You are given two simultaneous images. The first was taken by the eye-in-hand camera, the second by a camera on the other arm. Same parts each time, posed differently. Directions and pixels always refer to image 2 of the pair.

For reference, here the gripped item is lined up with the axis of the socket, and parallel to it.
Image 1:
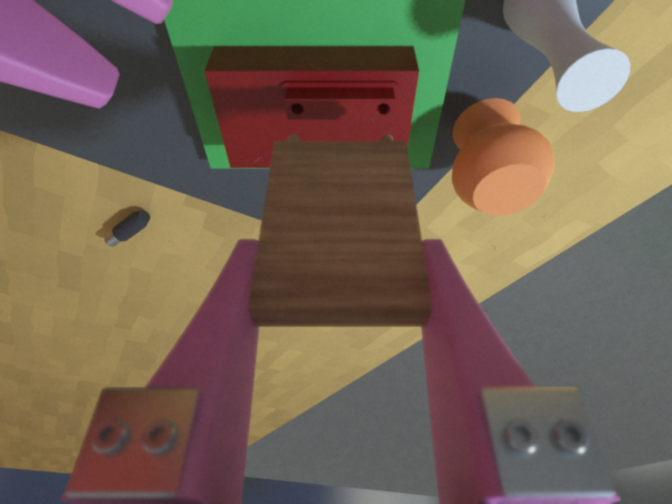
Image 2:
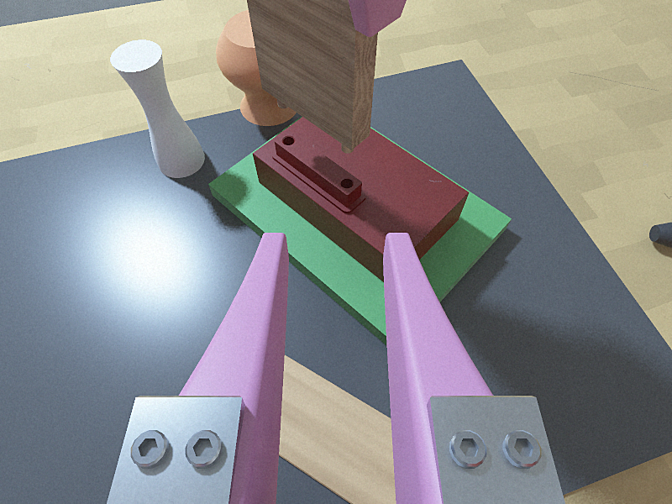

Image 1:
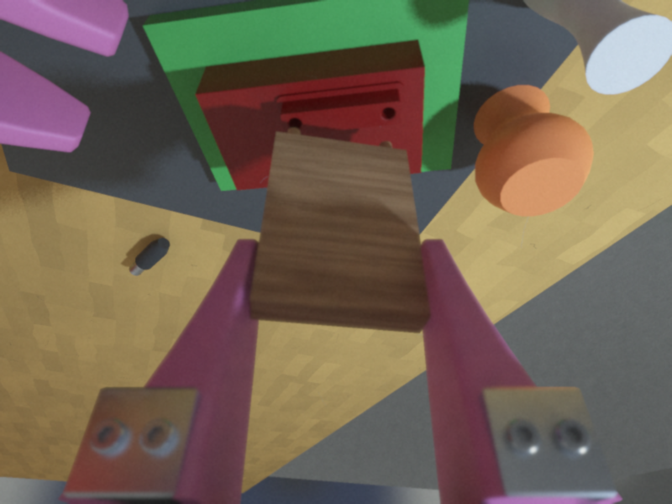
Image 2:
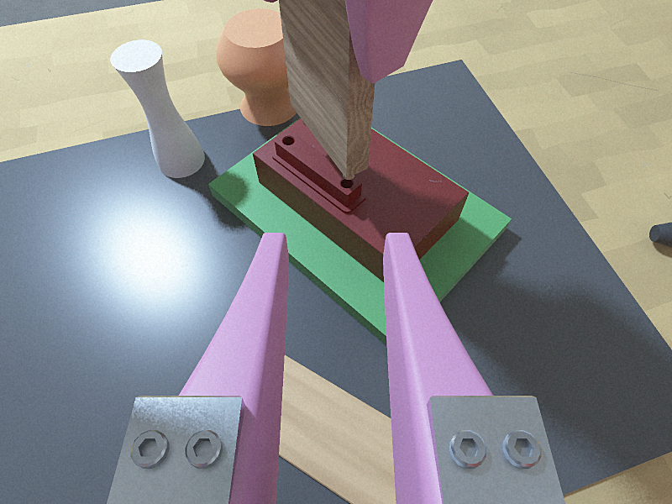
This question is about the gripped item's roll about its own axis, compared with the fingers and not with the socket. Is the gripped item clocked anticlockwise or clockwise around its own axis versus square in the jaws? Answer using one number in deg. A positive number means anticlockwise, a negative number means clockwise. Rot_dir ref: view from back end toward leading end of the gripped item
-10
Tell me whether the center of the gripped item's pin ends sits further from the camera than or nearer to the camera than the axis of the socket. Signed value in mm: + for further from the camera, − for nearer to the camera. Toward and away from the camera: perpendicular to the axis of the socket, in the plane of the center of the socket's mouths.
3.1

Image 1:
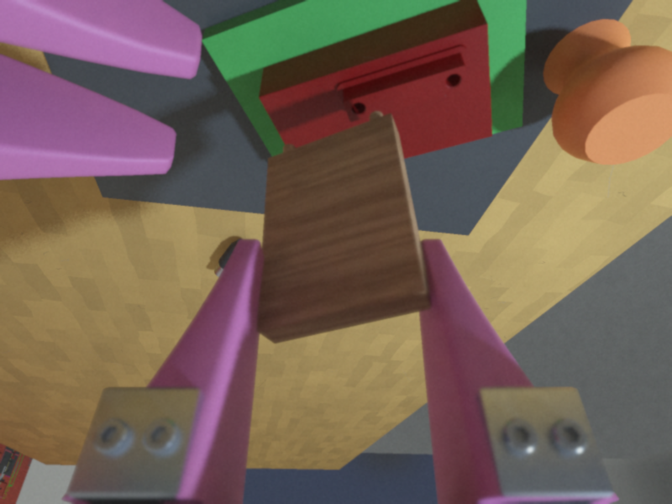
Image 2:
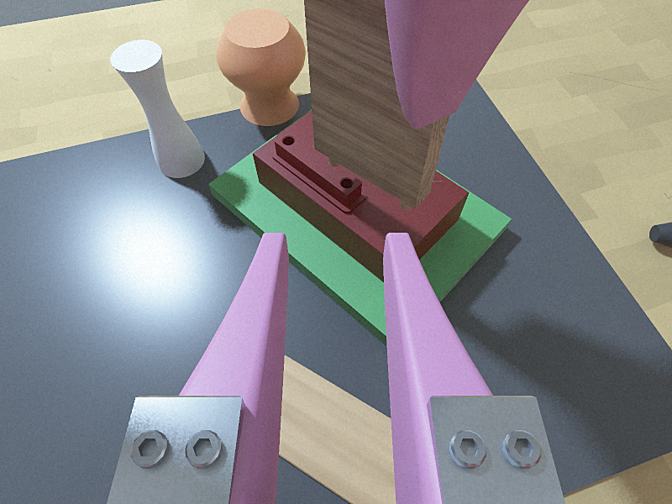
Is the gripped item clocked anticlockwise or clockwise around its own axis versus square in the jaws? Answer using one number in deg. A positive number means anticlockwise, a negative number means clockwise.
22
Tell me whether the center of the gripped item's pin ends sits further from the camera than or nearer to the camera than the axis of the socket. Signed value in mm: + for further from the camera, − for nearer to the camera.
-17.9

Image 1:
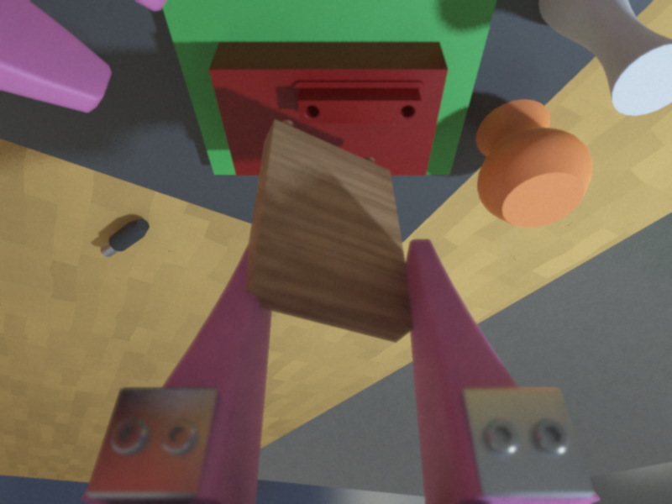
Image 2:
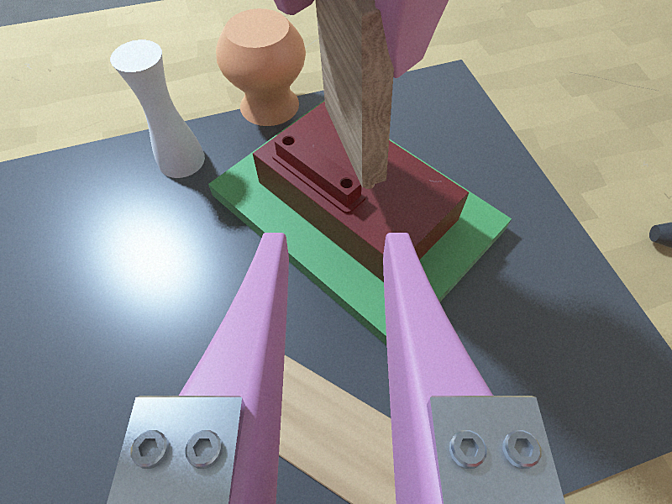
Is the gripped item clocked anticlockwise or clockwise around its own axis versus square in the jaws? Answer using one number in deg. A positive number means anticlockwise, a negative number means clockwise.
-29
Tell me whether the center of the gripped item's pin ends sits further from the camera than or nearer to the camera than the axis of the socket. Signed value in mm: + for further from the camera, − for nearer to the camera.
0.3

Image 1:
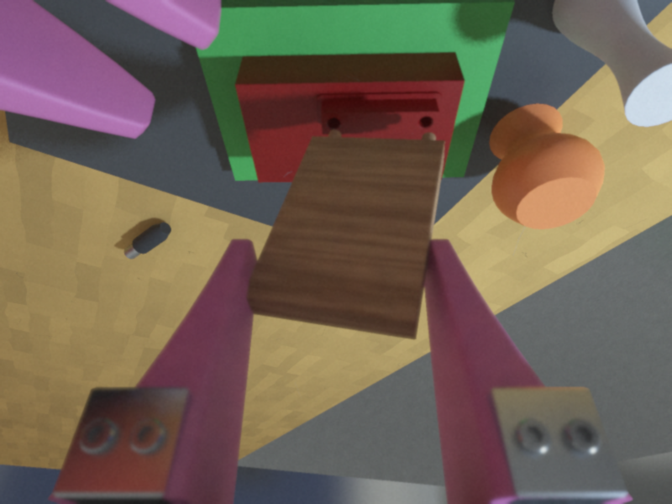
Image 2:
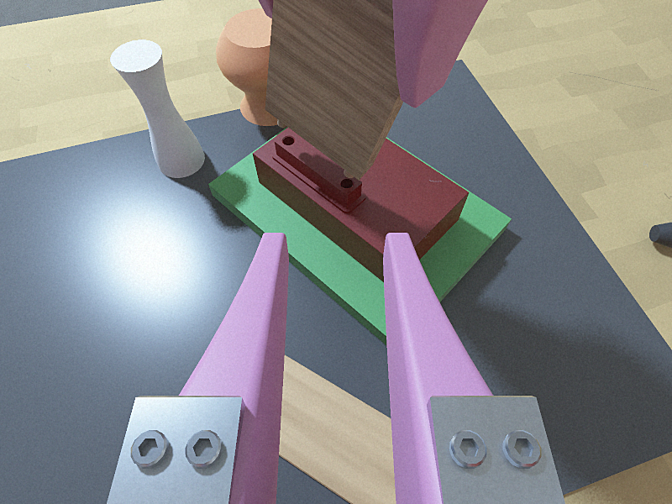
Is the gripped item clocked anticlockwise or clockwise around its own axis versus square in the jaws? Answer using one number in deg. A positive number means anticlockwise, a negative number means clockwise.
9
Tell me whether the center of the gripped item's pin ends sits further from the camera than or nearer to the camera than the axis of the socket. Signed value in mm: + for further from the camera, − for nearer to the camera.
0.0

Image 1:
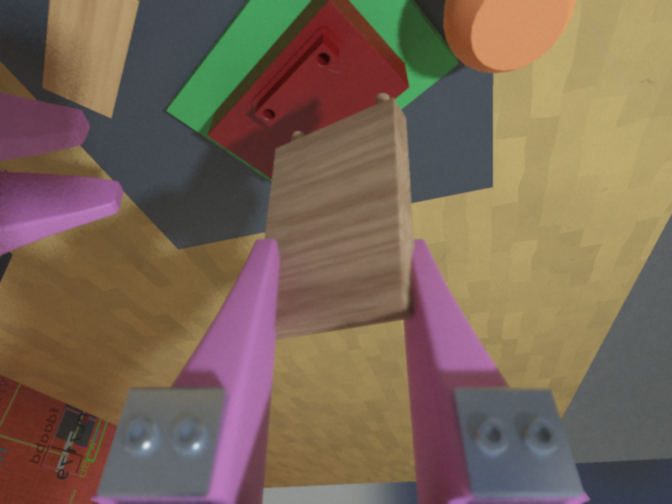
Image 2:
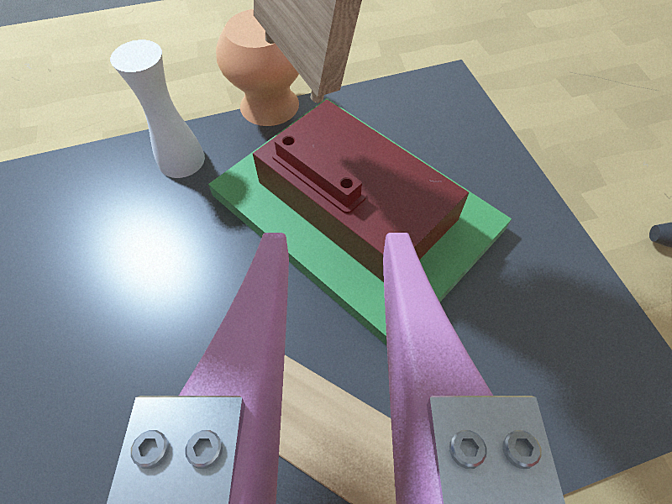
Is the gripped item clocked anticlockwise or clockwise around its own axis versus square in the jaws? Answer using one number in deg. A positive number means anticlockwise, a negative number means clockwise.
31
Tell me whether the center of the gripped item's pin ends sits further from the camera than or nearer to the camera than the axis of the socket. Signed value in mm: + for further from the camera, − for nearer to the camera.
17.9
